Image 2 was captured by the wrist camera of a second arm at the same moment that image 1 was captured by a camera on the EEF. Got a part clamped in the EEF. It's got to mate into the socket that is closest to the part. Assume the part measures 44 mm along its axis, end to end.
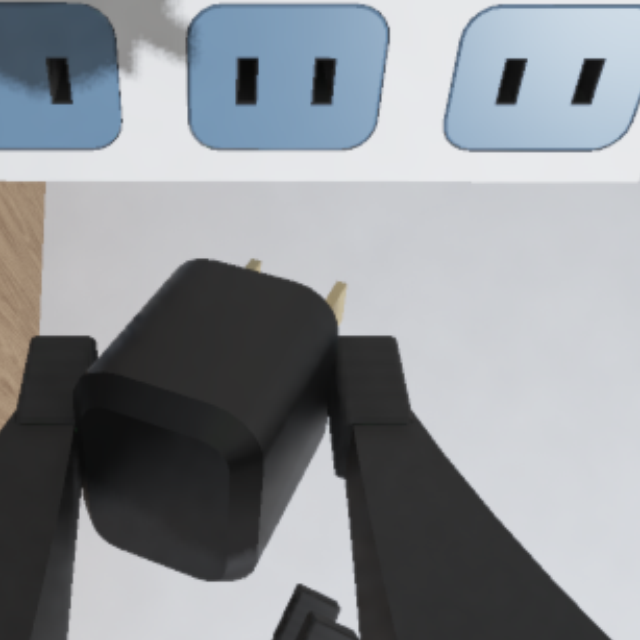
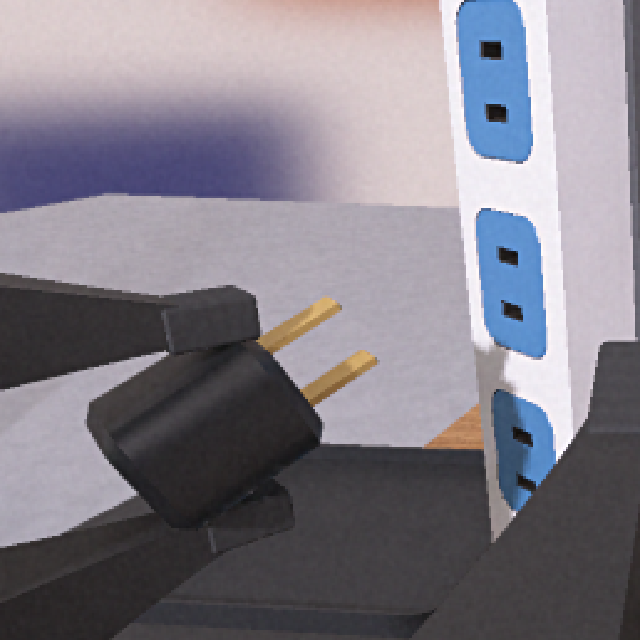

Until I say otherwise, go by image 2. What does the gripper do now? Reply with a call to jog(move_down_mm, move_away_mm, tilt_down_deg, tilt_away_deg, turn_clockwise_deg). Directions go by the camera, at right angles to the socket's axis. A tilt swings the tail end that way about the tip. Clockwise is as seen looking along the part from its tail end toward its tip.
jog(-2.7, 9.6, -22, -12, 0)
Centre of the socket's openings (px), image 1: (285, 81)
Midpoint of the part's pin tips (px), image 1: (297, 287)
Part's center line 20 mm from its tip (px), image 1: (242, 369)
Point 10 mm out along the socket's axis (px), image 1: (288, 112)
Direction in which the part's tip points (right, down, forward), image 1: [0.41, -0.58, 0.70]
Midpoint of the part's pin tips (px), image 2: (353, 329)
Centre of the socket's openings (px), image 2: (510, 284)
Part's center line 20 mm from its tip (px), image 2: (257, 391)
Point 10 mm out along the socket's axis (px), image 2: (470, 291)
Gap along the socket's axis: 41.0 mm
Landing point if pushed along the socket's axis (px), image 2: (535, 291)
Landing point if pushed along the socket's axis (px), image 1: (282, 135)
